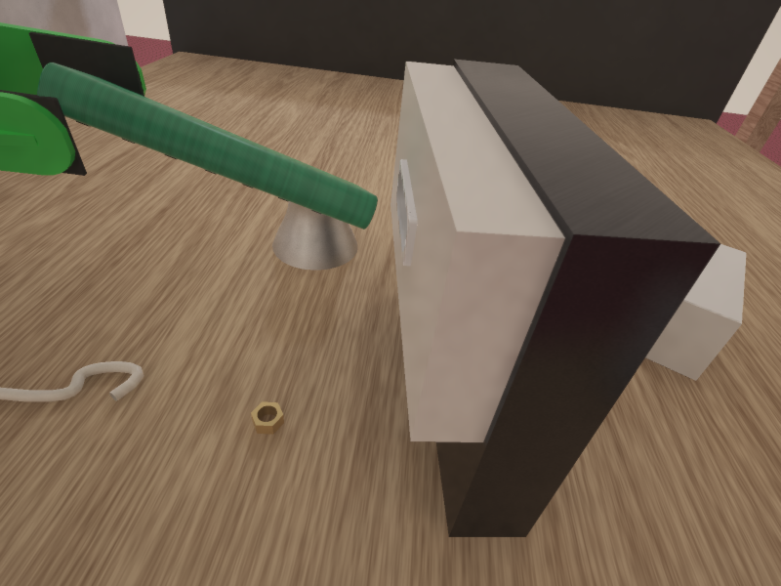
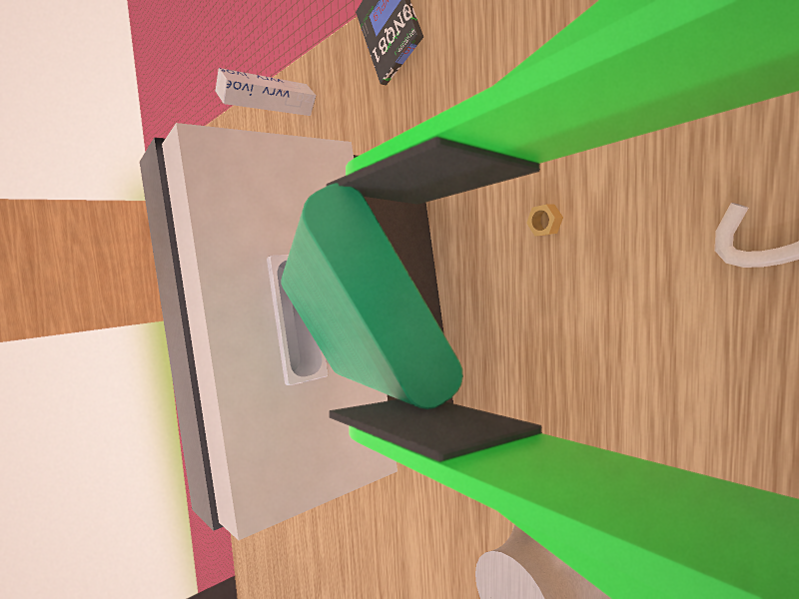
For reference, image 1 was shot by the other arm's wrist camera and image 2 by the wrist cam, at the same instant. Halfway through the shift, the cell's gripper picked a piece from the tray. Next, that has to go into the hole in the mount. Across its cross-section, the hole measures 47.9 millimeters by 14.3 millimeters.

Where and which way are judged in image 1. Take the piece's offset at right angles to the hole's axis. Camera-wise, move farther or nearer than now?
Nearer
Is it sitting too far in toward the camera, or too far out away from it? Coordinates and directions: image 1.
Too far out away from it
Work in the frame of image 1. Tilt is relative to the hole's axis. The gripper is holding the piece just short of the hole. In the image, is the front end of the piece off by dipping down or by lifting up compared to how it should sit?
down
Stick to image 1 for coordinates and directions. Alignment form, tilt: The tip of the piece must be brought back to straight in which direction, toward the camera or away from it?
The tip must be brought back 14° toward the camera.
